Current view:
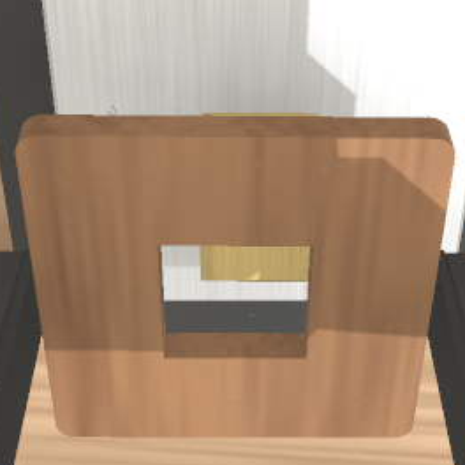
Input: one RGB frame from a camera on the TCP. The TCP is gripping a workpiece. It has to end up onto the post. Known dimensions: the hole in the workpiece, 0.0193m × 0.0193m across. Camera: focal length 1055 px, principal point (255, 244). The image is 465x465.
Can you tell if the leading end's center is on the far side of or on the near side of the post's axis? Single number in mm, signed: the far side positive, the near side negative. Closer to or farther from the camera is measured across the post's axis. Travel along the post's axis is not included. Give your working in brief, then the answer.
Leading end at (235, 279), post at (261, 243)
Gap along the axis ≈ 6.6 mm
Pushed straight on, it lands at (235, 249)
Its miss has a component of 5.6 px to the far side
Scale that way ≈ 5.71 px/mm
Offset = 5.6 / 5.71 = 1.0 mm
So: 1.0
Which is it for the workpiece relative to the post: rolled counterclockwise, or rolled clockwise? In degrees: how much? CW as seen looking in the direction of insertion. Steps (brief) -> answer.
Across its leading end, its midline runs from (43, 279) to (426, 280)
Matched to the post, that would run from (43, 279) to (426, 280)
So it's rolled about 0°
So: 0 deg
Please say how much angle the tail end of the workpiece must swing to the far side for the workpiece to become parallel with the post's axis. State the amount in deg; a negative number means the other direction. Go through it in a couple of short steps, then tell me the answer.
Leading end at (235, 279)
10 mm back along its center line: (235, 331)
If it were straight, that would be at (235, 331)
The difference has a component of 0.0 px to the near side
At about 5.86 px/mm, that's 0.0 / 5.86 = 0.0 mm
Its tail end leans asin(0.0 / 10) = 0° that way
So: 0
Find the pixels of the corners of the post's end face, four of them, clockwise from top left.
(213, 204), (311, 204), (307, 279), (214, 279)
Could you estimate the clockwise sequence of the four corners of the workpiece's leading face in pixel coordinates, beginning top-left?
(19, 113), (451, 116), (406, 412), (62, 411)
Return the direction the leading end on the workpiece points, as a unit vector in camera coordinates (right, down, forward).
[-0.01, -0.62, 0.79]
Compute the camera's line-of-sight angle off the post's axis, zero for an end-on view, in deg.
38 deg
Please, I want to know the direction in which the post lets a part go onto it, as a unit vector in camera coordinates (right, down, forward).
[-0.01, -0.62, 0.79]
